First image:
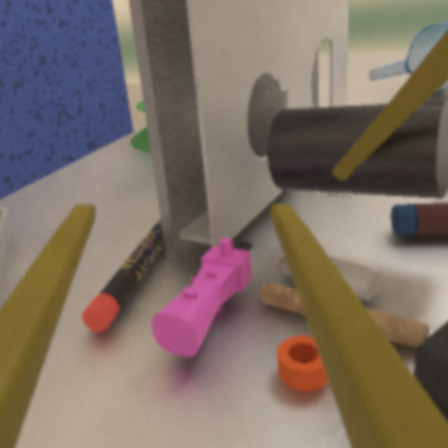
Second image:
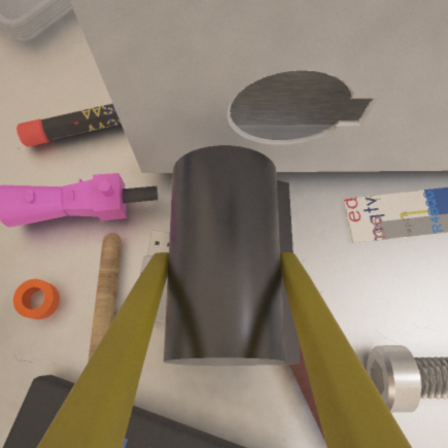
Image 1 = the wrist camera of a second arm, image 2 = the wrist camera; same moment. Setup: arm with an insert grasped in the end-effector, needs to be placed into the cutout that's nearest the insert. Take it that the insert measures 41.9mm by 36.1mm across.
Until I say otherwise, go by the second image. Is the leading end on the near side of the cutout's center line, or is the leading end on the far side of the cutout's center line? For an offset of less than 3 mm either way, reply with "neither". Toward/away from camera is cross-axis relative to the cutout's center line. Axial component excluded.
far side
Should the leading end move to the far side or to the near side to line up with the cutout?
near side
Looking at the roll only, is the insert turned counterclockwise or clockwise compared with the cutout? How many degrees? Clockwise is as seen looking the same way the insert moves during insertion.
24.5° clockwise
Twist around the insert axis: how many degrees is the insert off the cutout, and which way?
24.5°, clockwise
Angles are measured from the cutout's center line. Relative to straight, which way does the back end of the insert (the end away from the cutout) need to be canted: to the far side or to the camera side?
Far side
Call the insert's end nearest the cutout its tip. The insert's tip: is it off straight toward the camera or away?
Away, by 4.7°.
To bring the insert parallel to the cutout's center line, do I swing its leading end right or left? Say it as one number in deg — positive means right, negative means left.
-0.5
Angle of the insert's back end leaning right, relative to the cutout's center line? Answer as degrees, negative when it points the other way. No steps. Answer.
-0.5
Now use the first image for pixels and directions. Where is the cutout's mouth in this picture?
(266, 116)
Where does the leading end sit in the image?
(285, 149)
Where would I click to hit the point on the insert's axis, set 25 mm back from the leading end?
(341, 149)
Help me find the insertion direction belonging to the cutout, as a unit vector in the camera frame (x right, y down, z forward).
[-0.83, -0.12, 0.54]
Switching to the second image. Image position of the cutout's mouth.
(289, 113)
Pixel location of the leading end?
(224, 174)
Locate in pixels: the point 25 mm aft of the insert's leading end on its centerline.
(224, 241)
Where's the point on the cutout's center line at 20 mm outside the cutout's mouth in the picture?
(293, 166)
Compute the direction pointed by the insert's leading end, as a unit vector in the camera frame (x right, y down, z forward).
[0.00, -0.94, 0.33]
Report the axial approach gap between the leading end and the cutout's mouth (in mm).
19
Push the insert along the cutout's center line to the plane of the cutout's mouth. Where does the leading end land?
(223, 127)
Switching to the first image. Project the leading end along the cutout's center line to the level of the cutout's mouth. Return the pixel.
(247, 147)
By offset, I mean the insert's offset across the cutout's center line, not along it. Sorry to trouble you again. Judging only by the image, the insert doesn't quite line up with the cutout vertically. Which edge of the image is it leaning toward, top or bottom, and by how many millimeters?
Bottom, 15 mm
